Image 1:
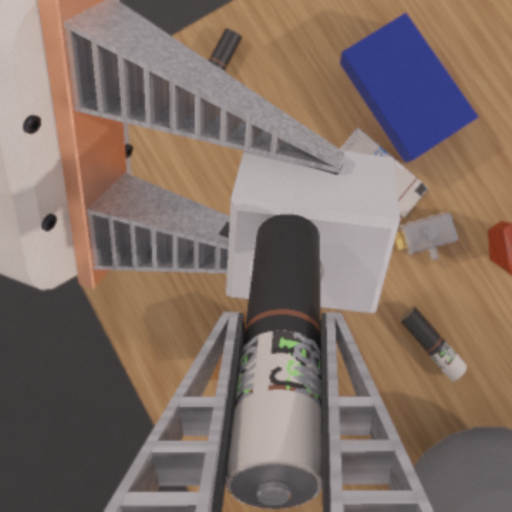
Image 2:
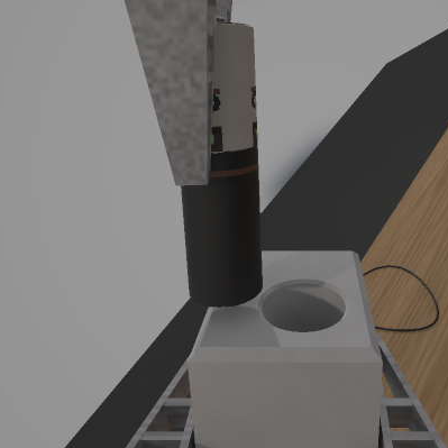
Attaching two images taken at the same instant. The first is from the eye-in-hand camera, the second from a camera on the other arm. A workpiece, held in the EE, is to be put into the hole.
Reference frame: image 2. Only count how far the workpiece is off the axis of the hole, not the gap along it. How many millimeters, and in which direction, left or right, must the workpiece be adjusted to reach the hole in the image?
15.2 mm, right

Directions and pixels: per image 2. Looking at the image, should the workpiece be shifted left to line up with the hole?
No

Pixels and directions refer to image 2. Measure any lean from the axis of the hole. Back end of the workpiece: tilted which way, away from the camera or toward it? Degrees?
Away from the camera, 3°

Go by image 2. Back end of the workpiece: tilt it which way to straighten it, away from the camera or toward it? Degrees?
Toward the camera, 3°
